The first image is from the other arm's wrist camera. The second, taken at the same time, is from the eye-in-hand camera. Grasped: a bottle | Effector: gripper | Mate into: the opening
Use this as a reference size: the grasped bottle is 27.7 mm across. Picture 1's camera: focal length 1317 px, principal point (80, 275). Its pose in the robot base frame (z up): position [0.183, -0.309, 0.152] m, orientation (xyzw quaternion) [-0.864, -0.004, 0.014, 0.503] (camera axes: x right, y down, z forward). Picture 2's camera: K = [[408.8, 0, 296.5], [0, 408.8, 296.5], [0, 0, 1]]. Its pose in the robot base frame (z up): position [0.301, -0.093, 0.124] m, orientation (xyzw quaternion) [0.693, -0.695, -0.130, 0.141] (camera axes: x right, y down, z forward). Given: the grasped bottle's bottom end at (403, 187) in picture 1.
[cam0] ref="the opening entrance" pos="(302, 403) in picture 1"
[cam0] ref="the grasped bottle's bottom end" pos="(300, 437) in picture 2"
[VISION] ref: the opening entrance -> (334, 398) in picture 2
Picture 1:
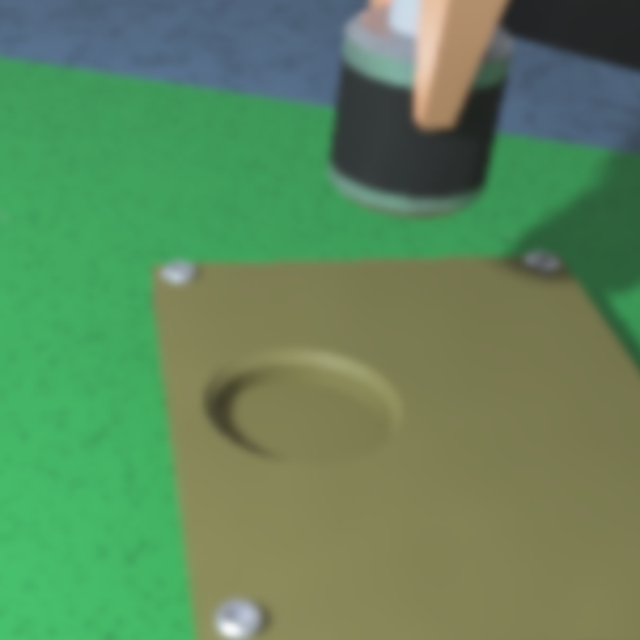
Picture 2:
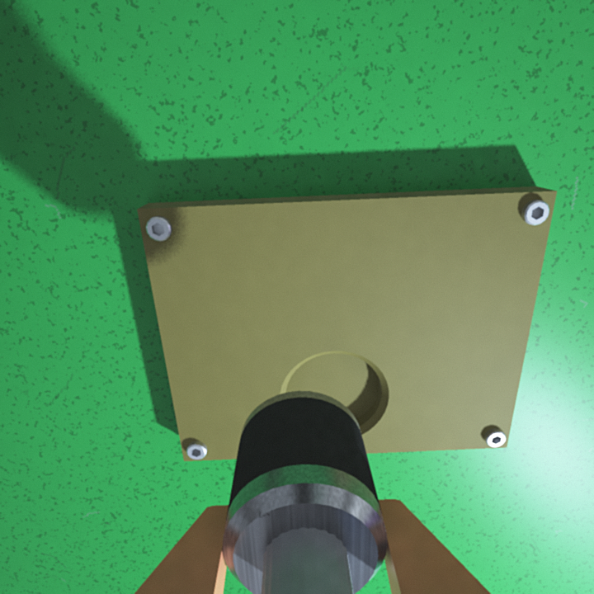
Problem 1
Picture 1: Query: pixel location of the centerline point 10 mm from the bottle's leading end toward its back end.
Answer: (412, 136)

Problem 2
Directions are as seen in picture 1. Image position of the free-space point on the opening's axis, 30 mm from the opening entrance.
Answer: (313, 261)

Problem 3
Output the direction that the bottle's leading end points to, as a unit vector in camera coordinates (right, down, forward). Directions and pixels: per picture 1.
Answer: [-0.03, 0.87, 0.50]

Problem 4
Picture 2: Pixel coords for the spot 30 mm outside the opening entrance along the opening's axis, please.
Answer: (345, 466)

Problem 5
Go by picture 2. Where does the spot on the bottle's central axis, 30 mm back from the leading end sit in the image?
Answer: (305, 557)

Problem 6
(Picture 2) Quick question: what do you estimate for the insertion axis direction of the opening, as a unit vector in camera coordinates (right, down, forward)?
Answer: [-0.02, -0.38, 0.93]

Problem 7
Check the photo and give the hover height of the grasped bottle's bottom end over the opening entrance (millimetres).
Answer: 38.3 mm

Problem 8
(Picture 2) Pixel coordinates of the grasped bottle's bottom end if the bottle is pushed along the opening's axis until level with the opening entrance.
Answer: (297, 354)

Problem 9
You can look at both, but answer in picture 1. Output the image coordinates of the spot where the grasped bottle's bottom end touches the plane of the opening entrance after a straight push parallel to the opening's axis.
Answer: (383, 366)

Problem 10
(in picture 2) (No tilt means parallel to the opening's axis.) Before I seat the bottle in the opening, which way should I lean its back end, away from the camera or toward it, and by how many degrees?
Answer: Away from the camera, by 2.6 degrees.

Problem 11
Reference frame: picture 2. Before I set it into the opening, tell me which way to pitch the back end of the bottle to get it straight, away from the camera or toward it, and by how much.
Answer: Away from the camera by 2.6°

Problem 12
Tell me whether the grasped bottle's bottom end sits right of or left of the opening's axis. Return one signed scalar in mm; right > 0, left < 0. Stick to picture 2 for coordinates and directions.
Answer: -10.3

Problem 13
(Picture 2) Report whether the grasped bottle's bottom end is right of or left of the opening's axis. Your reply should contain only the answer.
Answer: left

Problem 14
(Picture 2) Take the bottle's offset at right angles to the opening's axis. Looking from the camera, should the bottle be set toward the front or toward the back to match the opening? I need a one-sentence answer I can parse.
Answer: It should be set toward the back.

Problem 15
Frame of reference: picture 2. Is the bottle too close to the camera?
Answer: Yes.

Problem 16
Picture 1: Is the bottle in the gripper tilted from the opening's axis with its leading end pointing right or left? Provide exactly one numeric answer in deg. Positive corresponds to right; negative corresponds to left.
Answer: -2.6

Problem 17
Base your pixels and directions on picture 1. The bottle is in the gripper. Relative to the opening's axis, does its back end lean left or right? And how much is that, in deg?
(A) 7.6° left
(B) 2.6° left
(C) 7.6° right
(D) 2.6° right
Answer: D

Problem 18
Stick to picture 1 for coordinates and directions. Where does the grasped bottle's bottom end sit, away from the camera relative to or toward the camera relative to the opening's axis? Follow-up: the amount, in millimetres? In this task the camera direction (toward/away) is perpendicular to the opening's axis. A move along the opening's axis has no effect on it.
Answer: away, 15.5 mm

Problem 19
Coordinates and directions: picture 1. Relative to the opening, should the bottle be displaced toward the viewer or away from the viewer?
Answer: Toward the viewer
